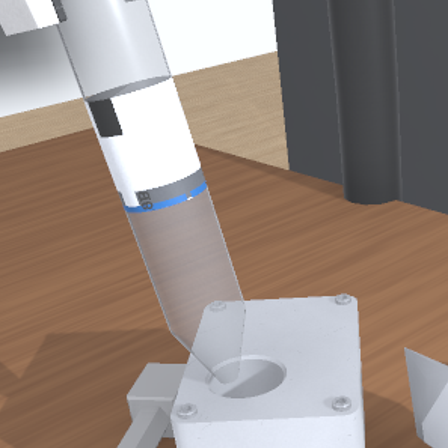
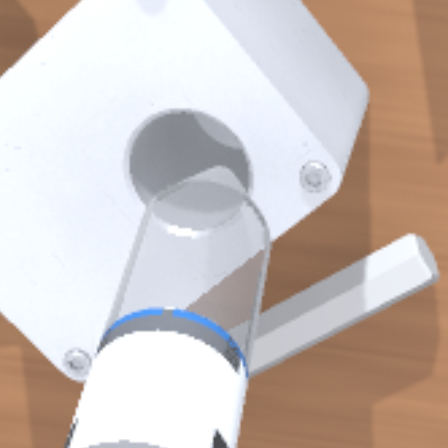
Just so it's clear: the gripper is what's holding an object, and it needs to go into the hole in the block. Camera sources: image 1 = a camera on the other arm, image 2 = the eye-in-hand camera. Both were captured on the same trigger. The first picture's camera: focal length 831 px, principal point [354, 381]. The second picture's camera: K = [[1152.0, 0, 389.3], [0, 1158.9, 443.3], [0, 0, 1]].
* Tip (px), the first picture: [229, 378]
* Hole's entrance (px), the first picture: [246, 375]
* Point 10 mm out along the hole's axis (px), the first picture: [242, 350]
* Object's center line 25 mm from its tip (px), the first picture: [206, 312]
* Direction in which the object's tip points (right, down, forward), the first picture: [0.22, 0.85, 0.47]
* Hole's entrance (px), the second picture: [188, 174]
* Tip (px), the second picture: [221, 179]
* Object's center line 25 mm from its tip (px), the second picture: [204, 244]
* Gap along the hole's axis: 2.8 mm
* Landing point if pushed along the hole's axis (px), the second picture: [223, 175]
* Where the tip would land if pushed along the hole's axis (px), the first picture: [230, 385]

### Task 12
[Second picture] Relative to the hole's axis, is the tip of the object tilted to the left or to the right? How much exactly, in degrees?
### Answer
3° left

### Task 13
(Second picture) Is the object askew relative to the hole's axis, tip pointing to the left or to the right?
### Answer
Left

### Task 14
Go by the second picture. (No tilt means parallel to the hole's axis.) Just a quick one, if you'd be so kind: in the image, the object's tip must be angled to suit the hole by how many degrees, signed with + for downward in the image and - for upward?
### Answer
+10°

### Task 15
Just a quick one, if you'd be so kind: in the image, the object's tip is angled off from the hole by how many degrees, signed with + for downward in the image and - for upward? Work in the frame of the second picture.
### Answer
-10°

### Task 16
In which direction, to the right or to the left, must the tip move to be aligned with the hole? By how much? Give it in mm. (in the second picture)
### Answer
7.7 mm left
